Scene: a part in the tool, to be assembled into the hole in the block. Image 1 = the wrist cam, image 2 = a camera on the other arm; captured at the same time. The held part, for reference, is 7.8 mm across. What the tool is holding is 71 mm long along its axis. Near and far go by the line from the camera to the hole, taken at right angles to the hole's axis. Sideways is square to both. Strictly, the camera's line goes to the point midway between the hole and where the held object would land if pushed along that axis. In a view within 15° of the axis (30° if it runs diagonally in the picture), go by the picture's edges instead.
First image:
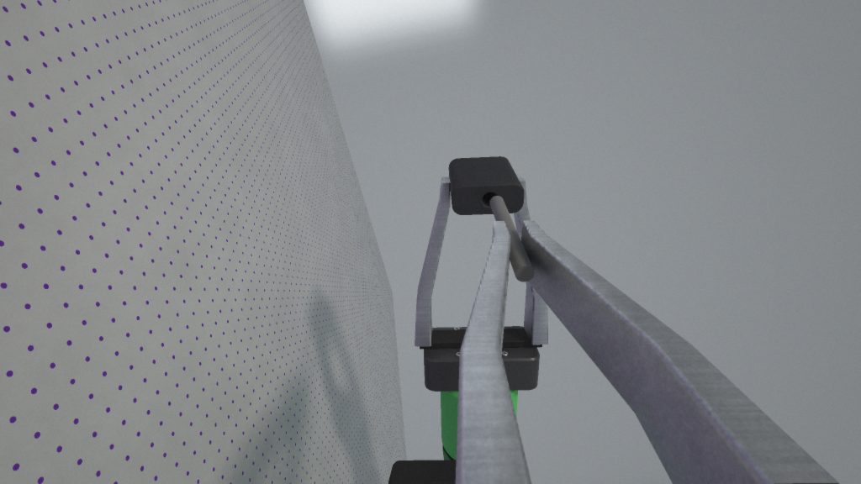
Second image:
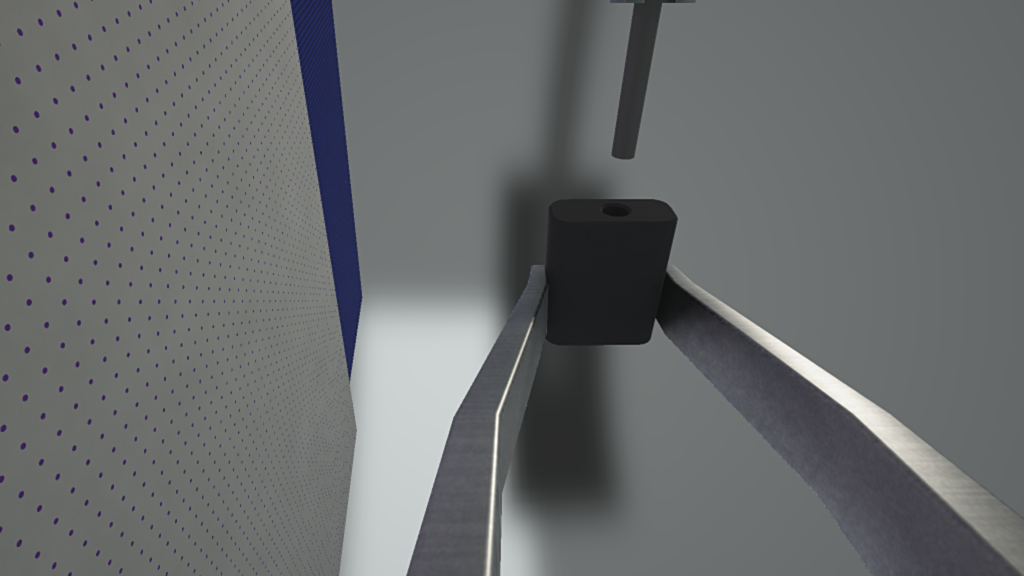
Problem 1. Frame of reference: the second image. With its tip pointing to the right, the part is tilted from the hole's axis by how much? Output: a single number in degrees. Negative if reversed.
-1

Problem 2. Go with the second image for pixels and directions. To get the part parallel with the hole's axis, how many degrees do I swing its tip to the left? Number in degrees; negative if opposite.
-1

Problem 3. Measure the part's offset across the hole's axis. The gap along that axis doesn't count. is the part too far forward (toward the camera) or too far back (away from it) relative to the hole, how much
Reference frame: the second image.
too far back, 6.1 mm

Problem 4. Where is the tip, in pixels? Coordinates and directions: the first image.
(496,202)

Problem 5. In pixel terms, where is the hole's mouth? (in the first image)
(490,199)

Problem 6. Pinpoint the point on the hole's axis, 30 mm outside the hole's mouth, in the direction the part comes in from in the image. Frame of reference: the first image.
(497,221)

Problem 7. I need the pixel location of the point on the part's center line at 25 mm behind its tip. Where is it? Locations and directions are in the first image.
(504,222)

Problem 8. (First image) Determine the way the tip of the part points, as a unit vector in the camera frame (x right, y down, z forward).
[-0.02, -0.50, 0.87]

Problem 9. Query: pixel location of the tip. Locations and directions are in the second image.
(622,155)

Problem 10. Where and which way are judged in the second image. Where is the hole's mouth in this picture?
(615,209)

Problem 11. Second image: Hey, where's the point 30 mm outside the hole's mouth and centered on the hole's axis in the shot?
(628,121)

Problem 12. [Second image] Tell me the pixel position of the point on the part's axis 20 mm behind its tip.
(633,93)

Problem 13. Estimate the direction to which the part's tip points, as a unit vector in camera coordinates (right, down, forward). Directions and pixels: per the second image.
[-0.03, 0.81, 0.58]

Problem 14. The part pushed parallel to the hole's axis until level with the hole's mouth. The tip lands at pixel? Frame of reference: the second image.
(616,202)

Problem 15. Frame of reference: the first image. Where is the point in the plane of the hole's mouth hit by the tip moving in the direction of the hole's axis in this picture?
(492,190)

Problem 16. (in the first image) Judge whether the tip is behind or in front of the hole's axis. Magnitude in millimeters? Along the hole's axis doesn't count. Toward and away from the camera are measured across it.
5.2 mm in front
